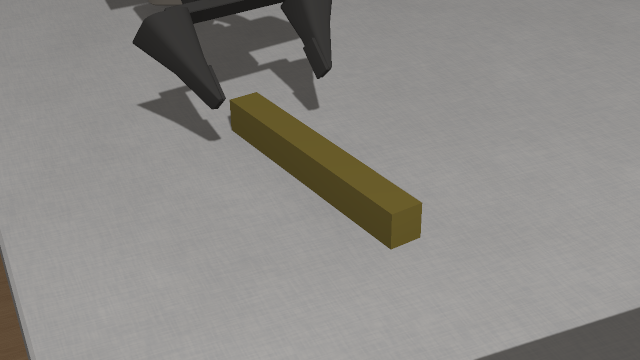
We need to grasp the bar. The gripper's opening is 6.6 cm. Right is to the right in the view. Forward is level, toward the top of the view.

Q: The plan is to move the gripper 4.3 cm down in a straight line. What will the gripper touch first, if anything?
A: The table
